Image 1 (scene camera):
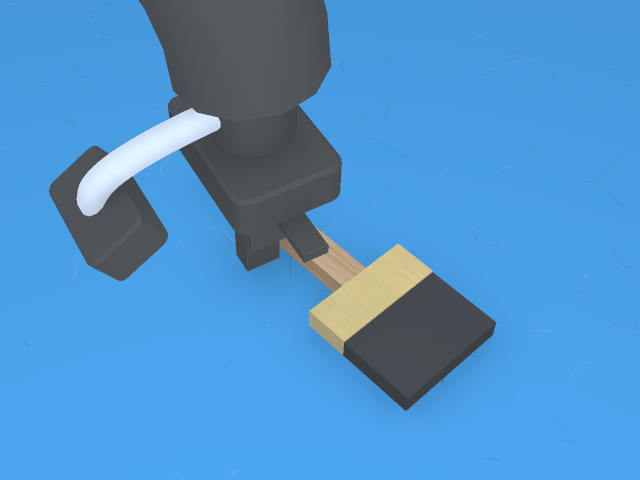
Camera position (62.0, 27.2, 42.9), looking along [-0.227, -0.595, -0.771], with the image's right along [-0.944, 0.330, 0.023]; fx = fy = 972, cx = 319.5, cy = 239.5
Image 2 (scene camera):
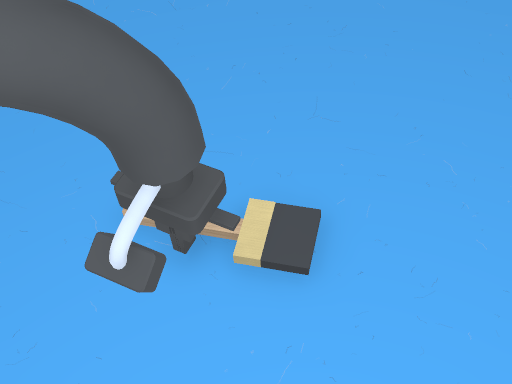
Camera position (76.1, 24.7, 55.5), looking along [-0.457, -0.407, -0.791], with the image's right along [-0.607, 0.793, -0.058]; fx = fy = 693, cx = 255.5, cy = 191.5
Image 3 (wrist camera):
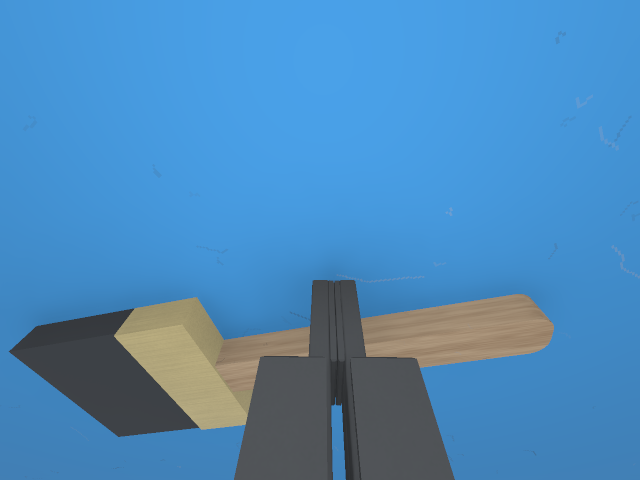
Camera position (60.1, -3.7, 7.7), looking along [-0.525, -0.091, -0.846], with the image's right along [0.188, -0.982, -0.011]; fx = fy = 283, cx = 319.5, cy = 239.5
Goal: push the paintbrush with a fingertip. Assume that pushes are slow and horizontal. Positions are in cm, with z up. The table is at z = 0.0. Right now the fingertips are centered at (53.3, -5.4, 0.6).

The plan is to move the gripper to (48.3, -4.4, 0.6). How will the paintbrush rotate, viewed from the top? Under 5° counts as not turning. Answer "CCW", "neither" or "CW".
CW

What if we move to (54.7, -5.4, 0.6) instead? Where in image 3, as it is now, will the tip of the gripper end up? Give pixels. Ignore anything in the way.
(342, 270)

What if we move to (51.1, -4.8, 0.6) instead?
(304, 340)

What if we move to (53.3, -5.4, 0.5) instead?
(333, 298)

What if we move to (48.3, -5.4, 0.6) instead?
(308, 384)
